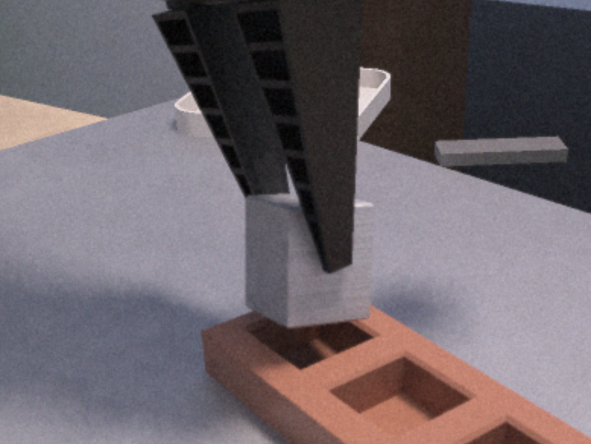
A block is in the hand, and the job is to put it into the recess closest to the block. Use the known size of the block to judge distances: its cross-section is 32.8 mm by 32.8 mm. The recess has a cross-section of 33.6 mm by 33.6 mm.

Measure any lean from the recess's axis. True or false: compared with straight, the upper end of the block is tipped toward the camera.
False
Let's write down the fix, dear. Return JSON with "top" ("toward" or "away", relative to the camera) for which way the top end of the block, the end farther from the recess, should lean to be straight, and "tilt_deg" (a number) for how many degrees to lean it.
{"top": "toward", "tilt_deg": 16}
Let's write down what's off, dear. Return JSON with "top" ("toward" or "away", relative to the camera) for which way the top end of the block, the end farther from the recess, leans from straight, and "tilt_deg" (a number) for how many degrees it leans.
{"top": "away", "tilt_deg": 16}
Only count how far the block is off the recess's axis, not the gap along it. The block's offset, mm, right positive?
-1.3 mm
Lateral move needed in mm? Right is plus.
1.3 mm
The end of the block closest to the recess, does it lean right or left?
It leans left.
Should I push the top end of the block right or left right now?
Left
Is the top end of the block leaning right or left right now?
Right
